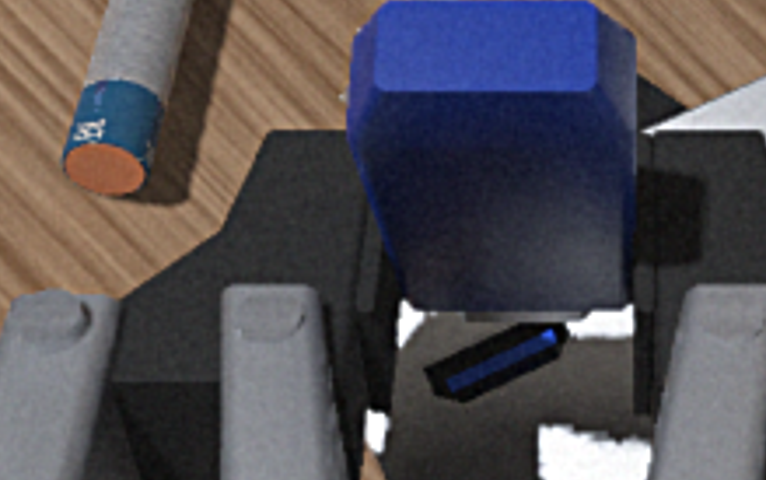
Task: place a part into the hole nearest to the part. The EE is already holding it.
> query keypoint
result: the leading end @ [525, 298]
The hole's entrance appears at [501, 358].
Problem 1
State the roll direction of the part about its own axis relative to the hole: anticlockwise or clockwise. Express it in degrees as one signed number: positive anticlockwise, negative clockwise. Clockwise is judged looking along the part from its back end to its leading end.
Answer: -26

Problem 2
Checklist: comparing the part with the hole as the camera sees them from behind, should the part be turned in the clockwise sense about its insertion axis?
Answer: No

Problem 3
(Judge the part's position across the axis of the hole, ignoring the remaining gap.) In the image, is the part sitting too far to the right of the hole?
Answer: Yes

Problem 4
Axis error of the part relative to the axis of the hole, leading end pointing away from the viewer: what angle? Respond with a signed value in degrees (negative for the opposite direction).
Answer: 0

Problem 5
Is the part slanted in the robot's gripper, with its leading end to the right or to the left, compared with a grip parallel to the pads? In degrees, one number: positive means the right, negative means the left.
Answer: 0

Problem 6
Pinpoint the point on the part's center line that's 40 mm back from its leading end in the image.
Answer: [496, 111]

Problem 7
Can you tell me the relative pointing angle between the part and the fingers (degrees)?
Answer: 68°

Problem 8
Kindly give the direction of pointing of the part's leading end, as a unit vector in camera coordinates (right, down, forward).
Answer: [0.00, 0.45, 0.89]

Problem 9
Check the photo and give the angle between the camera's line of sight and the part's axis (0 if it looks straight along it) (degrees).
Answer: 18°

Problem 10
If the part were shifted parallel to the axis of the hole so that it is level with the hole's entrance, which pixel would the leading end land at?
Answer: [533, 357]

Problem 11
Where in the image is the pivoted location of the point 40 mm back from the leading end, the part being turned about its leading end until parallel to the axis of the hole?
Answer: [496, 111]

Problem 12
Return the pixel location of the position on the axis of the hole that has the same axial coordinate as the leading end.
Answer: [488, 299]
